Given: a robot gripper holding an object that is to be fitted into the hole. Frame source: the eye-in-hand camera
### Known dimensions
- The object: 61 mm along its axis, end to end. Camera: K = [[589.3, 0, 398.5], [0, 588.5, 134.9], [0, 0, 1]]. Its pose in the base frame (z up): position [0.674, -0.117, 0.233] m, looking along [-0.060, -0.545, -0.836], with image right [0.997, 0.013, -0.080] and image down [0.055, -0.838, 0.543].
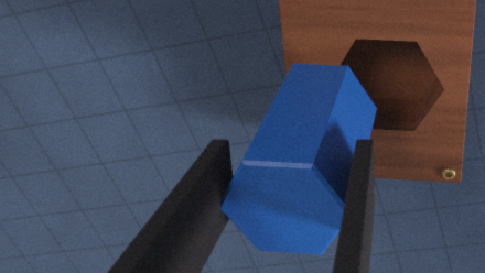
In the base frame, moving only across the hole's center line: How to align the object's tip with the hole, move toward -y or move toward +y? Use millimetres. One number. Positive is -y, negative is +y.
-1
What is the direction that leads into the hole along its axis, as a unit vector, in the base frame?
[0.00, 0.00, -1.00]
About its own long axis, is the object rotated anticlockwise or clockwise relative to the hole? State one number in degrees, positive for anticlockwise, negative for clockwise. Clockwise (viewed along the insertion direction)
1
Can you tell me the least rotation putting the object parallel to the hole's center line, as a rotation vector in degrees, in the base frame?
[-1, 0, 0]
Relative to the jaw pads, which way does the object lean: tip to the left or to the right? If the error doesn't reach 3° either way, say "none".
Right
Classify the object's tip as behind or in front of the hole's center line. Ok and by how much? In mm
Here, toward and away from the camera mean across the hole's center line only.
Behind, 7 mm
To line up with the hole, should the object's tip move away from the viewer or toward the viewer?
Toward
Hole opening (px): (386, 87)
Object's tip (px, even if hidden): (324, 104)
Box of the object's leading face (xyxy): [277, 65, 371, 141]
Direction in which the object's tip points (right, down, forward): [0.09, -0.55, 0.83]
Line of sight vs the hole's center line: 29°
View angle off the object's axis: 33°
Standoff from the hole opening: 14 mm
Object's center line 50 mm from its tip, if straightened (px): (293, 186)
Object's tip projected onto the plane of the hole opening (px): (330, 87)
